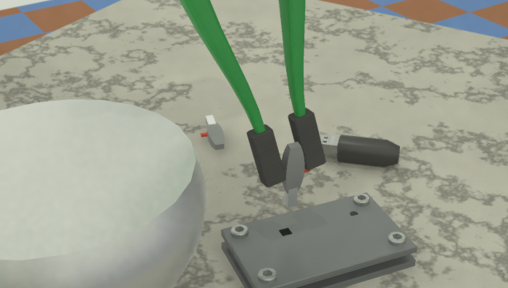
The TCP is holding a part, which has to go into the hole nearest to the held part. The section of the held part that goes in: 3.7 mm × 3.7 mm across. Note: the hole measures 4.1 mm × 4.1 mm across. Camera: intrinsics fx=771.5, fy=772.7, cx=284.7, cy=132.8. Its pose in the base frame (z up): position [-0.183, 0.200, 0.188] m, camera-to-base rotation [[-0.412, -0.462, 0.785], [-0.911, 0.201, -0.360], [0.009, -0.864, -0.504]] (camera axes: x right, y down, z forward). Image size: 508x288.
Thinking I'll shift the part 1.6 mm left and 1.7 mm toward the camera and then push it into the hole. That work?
Not yet. Tilt the part's upper end 2° left and 7° away from the camera, pivoting on its tip. Then make that move, and slide it straight in.
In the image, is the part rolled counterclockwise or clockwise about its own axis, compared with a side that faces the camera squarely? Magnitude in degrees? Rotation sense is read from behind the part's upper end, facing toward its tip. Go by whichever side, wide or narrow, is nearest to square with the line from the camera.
Can't tell exactly from this view: somewhere between 22° counterclockwise and 61° counterclockwise. I'd look again from closer, or from another side.
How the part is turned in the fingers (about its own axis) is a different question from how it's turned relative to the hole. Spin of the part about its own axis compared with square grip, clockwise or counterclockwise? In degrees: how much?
Can't tell exactly from this view: somewhere between 23° clockwise and 16° counterclockwise. I'd look again from closer, or from another side.
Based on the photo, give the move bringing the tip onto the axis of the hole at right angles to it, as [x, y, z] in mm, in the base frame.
[-0.9, 2.2, 0.0]
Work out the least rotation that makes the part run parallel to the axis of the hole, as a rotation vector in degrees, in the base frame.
[1, 7, 0]
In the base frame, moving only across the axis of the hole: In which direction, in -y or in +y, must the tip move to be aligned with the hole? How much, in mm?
+y, 2.2 mm
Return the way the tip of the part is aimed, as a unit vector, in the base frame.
[0.12, -0.01, -0.99]
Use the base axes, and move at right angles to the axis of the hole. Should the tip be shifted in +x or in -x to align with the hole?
-x
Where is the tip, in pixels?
[290, 203]
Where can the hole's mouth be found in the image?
[285, 231]
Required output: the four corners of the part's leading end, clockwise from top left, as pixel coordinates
[283, 201], [292, 199], [296, 205], [287, 208]
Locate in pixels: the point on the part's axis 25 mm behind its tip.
[293, 151]
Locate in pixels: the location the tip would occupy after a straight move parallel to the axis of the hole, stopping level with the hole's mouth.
[289, 229]
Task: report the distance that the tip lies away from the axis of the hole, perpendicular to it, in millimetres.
2.4 mm
